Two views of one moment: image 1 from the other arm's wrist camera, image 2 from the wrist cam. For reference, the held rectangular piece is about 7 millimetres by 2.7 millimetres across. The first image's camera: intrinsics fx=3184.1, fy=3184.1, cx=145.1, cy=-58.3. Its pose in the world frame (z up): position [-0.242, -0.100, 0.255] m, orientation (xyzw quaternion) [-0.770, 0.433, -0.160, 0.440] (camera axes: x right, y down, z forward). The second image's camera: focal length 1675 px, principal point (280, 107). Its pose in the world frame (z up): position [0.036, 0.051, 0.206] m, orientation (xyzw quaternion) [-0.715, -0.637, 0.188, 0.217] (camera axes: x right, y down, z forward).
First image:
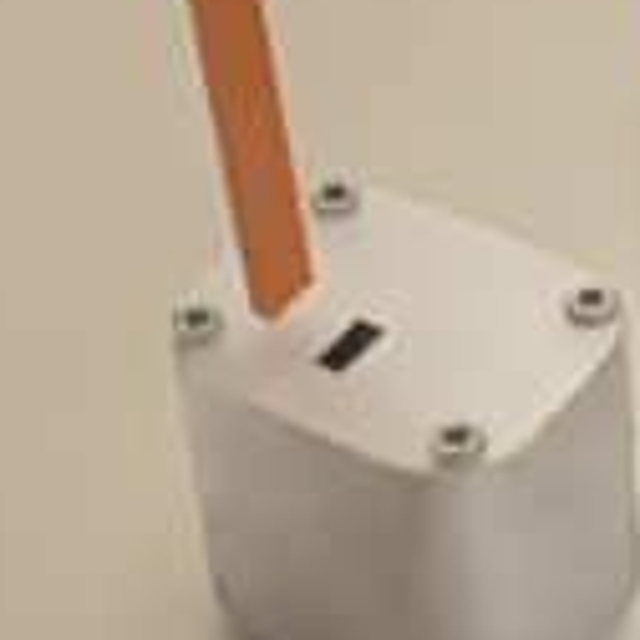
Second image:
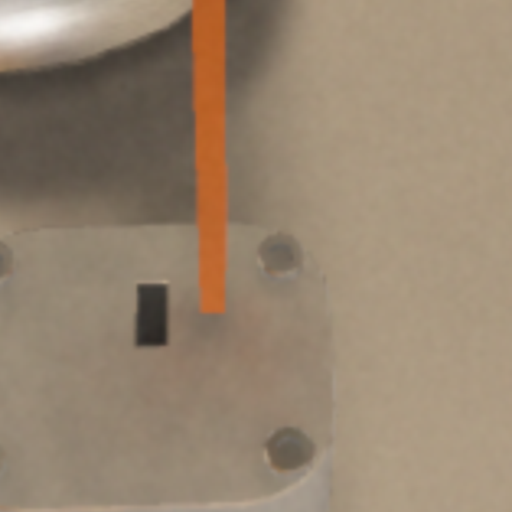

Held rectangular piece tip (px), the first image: (283, 300)
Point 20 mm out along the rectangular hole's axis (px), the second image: (140, 226)
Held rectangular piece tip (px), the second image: (213, 286)

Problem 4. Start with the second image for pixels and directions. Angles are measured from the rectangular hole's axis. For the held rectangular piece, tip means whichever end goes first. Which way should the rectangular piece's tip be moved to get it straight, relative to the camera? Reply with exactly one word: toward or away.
away
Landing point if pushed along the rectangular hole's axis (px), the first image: (287, 328)
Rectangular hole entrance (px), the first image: (349, 345)

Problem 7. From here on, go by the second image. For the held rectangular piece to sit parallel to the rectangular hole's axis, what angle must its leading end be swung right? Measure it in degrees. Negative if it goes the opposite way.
1
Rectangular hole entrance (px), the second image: (151, 313)
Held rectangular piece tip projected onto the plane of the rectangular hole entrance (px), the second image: (214, 302)
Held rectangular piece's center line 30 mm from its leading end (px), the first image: (238, 69)

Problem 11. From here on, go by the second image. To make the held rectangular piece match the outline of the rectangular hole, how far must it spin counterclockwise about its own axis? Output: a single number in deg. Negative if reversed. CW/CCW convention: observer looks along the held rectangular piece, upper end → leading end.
2
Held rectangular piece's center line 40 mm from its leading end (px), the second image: (210, 72)

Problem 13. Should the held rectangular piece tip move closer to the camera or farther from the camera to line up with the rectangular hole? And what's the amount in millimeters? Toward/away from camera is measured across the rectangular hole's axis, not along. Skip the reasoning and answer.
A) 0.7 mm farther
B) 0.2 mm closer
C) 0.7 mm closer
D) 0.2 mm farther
C
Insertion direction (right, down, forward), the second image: [-0.01, 0.55, 0.84]
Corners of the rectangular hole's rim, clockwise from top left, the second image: (136, 283), (167, 282), (167, 345), (135, 346)
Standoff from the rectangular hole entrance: 3.8 mm

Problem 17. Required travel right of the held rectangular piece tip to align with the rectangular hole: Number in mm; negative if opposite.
-7.1

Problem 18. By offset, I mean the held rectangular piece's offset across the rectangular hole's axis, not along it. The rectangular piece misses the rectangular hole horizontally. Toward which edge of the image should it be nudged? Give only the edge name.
left
